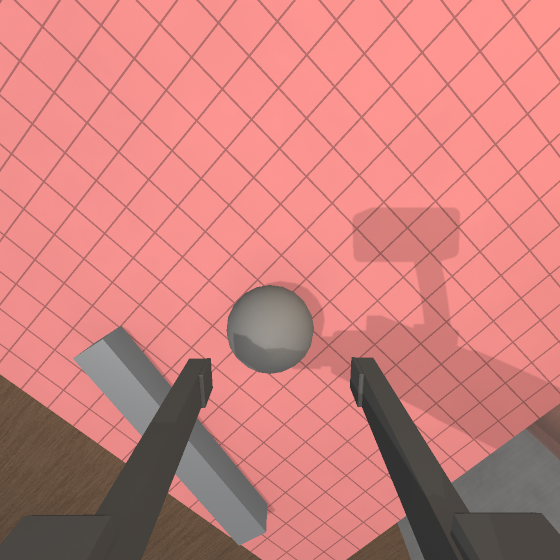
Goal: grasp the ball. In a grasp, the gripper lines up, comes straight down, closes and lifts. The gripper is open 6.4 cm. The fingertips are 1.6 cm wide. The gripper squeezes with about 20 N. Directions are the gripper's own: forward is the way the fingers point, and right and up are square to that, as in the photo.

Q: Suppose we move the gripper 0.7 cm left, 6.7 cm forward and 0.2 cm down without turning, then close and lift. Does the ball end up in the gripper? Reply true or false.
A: true

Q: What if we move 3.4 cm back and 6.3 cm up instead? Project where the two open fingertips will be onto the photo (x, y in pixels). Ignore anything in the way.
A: (173, 246) and (387, 245)

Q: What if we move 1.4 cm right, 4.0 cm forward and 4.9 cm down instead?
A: (253, 408) and (354, 407)

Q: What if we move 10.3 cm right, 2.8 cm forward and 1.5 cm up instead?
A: (411, 318) and (529, 317)

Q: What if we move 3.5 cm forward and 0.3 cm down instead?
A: (225, 344) and (336, 343)

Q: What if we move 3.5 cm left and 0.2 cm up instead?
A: (135, 369) and (274, 368)

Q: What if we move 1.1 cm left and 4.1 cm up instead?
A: (181, 286) and (330, 285)
